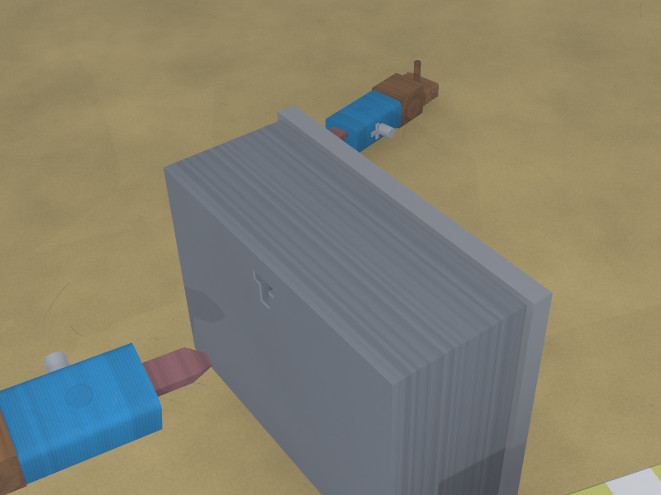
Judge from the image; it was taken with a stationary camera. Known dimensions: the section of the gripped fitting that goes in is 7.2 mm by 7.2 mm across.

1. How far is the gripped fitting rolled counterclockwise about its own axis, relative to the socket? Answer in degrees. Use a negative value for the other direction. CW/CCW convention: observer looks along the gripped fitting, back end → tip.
-15
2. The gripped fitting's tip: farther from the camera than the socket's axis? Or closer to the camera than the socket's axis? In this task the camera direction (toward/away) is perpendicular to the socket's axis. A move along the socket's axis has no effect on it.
Farther
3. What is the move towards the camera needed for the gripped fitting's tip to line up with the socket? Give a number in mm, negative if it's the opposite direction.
2.2
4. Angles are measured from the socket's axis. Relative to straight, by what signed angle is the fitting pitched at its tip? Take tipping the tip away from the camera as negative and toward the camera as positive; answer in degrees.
+3°
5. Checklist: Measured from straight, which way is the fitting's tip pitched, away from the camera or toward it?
The tip is pitched 3° toward the camera.
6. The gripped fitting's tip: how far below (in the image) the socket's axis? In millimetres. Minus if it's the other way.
8.1
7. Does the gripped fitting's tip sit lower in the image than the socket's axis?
Yes
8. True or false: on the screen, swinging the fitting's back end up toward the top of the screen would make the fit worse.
True
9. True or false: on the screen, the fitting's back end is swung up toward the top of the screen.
True
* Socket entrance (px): (263, 292)
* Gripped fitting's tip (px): (208, 362)
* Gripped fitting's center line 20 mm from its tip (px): (119, 396)
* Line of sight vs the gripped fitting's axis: 77 degrees
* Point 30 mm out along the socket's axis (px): (142, 352)
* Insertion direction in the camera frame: [0.81, -0.40, 0.44]
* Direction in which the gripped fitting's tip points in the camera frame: [0.87, -0.31, 0.39]
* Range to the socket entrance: 20.5 cm
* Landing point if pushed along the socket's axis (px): (277, 326)
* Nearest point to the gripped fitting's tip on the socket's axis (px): (194, 326)
